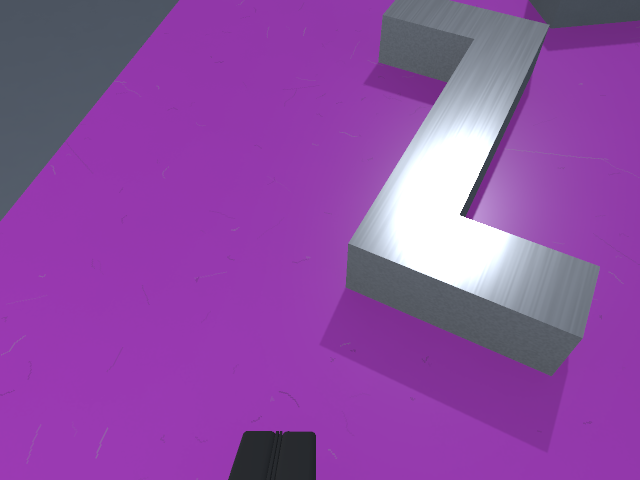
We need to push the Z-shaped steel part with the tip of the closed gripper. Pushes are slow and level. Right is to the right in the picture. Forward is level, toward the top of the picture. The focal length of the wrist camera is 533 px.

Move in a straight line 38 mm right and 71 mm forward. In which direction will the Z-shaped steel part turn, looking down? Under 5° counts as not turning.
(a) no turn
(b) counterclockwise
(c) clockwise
a
